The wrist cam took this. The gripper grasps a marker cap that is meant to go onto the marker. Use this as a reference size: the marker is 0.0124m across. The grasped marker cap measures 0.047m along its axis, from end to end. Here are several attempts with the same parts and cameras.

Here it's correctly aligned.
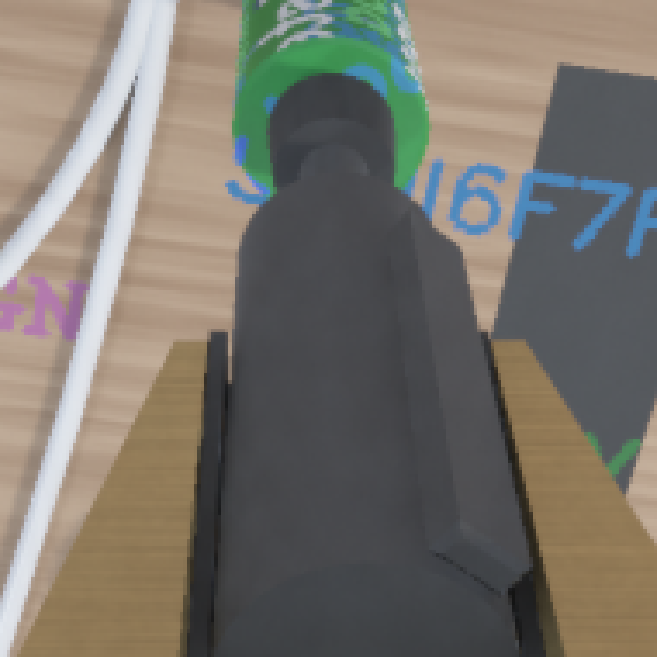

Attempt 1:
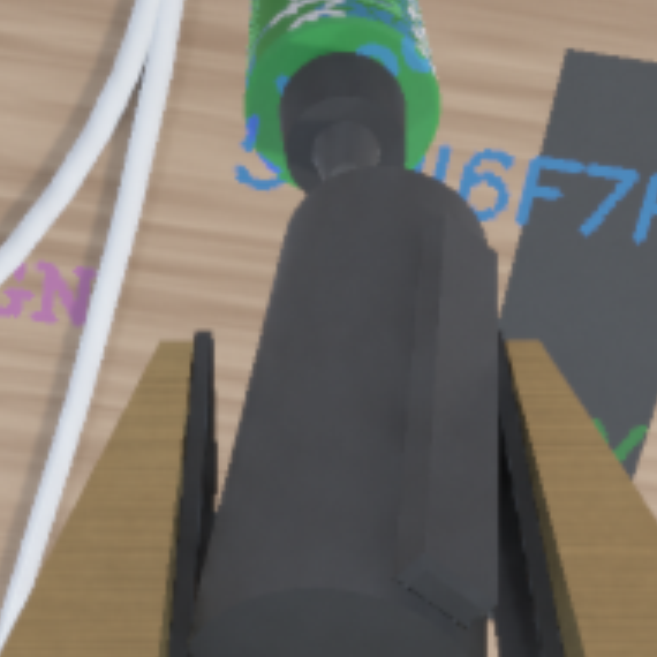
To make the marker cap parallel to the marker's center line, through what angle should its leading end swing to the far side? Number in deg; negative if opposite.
2
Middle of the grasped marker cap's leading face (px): (385, 255)
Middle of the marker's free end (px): (348, 183)

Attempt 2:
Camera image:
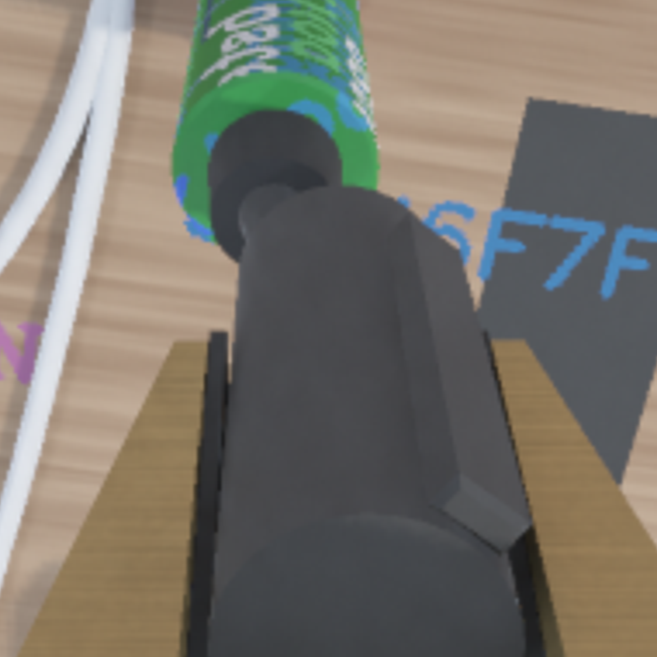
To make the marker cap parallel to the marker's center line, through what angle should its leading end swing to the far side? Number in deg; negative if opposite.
-3
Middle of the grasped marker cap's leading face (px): (339, 278)
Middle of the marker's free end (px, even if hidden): (273, 250)

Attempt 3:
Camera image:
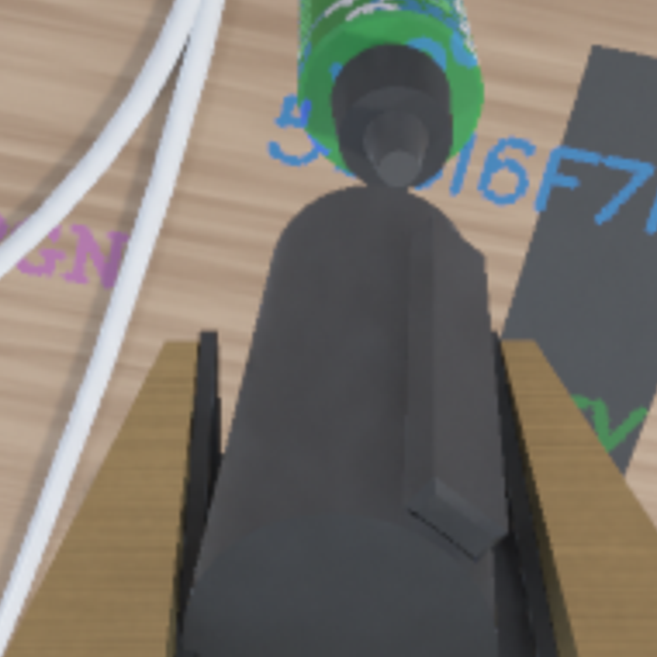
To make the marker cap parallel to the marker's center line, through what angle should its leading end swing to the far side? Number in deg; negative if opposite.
-6
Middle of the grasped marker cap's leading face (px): (371, 278)
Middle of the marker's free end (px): (399, 169)

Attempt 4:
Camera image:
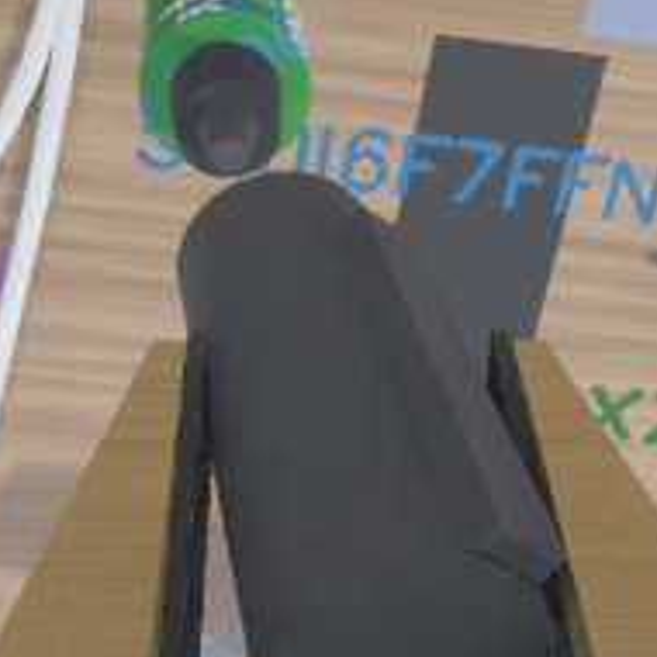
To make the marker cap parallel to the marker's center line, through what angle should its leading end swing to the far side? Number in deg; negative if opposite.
1
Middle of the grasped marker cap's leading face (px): (278, 261)
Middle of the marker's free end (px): (229, 156)

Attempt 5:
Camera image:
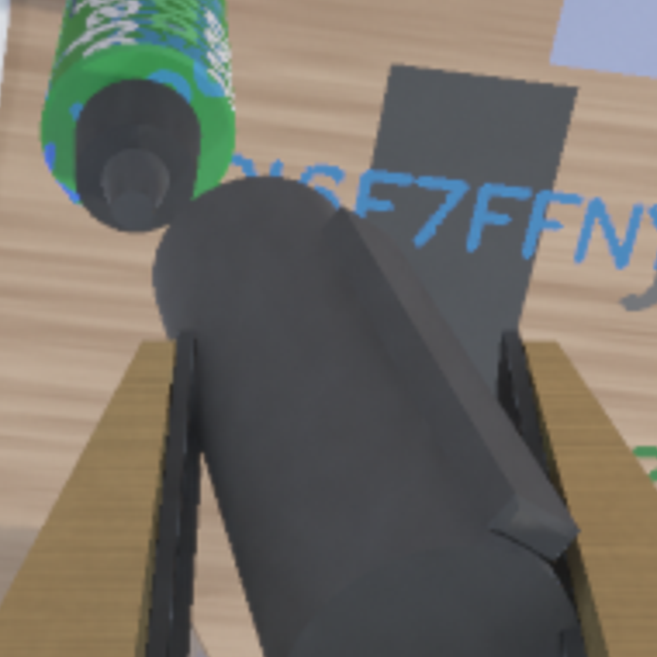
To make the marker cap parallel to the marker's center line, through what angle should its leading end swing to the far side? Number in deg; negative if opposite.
-1
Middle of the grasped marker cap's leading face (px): (253, 267)
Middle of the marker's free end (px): (133, 210)

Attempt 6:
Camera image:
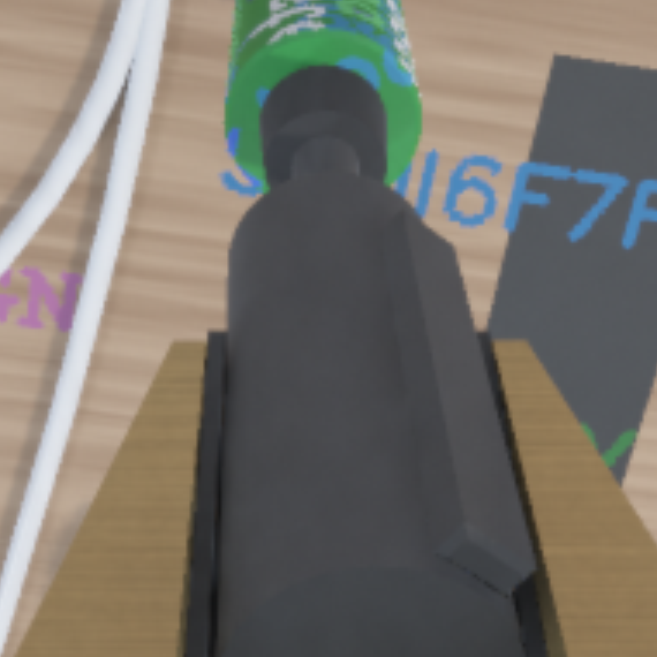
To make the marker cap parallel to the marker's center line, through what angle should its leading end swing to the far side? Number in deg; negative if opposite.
0
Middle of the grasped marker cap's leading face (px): (330, 262)
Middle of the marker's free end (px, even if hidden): (327, 199)

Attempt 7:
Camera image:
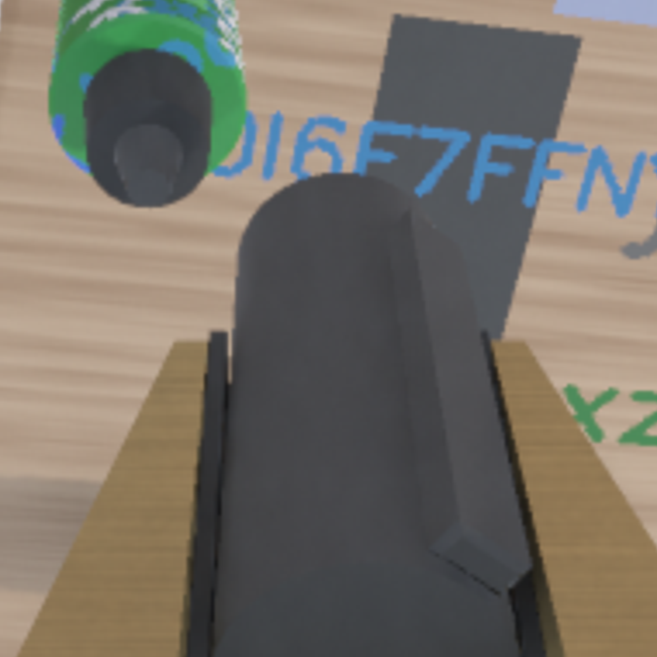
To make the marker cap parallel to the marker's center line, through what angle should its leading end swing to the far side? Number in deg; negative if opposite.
-4
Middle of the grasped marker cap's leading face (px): (339, 263)
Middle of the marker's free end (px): (148, 189)
